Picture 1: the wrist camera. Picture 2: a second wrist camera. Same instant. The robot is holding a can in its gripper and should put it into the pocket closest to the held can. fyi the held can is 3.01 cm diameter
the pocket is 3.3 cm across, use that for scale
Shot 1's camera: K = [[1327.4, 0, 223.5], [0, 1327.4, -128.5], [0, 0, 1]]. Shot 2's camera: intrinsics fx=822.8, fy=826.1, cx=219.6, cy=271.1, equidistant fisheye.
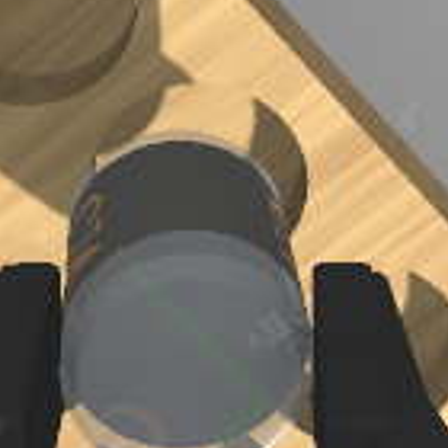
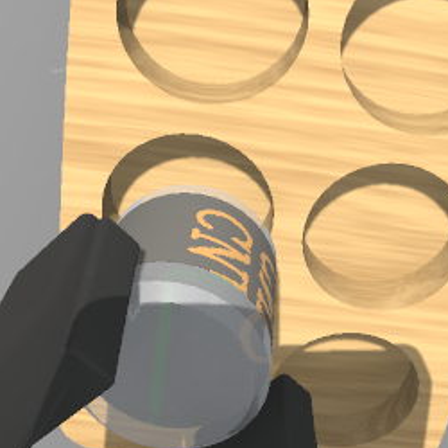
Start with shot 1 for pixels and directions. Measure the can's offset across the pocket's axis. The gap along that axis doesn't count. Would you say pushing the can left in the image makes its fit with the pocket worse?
Yes

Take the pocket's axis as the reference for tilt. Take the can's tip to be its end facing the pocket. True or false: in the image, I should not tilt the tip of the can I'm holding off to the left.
True

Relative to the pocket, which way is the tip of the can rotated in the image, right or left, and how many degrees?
Left, 4 degrees
